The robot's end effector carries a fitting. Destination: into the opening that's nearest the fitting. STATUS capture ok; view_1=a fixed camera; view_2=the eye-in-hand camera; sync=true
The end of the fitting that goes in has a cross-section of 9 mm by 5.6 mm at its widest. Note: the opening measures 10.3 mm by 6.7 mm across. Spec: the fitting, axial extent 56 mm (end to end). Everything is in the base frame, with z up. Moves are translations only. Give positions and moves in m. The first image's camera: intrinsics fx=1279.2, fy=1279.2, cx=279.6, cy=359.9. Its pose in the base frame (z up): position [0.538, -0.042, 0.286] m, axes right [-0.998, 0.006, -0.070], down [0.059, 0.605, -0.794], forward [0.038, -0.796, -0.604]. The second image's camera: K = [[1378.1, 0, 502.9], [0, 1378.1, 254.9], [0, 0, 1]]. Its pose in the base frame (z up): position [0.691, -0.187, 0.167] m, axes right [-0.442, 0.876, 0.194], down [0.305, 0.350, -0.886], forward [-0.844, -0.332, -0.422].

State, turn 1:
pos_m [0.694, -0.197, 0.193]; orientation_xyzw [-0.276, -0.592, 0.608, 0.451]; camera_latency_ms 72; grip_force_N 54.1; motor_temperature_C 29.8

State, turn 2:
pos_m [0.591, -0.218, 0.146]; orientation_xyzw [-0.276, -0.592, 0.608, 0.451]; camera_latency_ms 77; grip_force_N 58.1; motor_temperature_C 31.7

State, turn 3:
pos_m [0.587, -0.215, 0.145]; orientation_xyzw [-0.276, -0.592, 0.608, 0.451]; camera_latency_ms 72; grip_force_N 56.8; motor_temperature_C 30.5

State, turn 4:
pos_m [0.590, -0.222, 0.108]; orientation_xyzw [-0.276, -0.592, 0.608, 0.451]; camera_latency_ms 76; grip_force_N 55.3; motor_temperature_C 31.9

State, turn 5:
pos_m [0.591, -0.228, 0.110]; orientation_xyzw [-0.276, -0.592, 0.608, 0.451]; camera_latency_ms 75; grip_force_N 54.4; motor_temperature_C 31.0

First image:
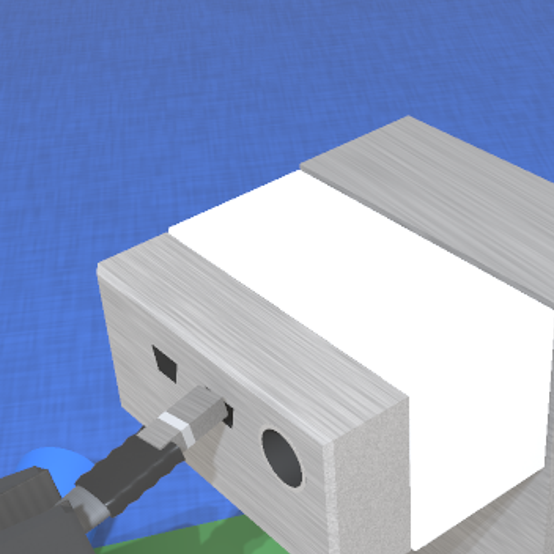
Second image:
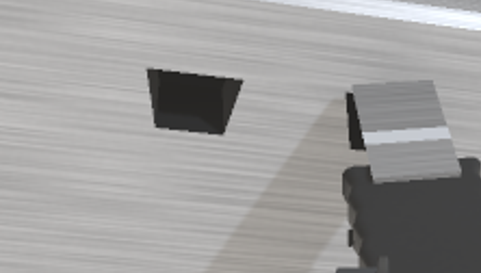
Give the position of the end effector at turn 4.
[0.590, -0.222, 0.108]
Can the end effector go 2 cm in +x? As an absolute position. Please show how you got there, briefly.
Now at [0.591, -0.228, 0.110]
Move by [0.020, 0.000, 0.000]
x: 0.591 + 0.020 = 0.611
y: -0.228 + 0.000 = -0.228
z: 0.110 + 0.000 = 0.110
=> [0.611, -0.228, 0.110]
